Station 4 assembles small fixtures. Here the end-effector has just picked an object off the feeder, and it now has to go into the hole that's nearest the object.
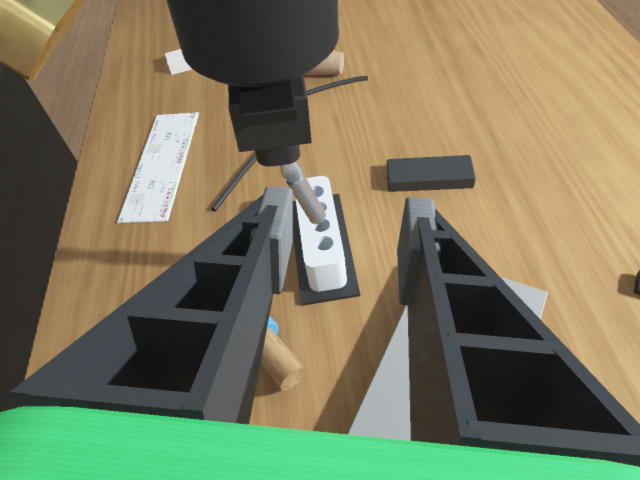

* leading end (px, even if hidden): (318, 218)
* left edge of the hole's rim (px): (315, 244)
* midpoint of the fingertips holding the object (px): (277, 142)
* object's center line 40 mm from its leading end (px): (292, 174)
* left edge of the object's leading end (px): (311, 220)
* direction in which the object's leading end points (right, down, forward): [0.34, 0.57, 0.75]
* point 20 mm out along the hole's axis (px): (321, 223)
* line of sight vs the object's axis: 43.7°
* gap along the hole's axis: 0.0248 m
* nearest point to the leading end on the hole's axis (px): (320, 218)
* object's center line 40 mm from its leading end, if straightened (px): (310, 170)
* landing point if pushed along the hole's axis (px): (322, 243)
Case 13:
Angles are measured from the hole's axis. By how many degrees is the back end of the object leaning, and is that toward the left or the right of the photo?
14.4°, toward the left.
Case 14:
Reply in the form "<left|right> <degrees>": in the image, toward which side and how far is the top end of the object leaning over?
left 14.4
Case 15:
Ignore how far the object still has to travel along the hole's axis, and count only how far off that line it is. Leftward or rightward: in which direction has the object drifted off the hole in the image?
Leftward
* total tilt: 14.4°
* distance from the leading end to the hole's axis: 0.0013 m
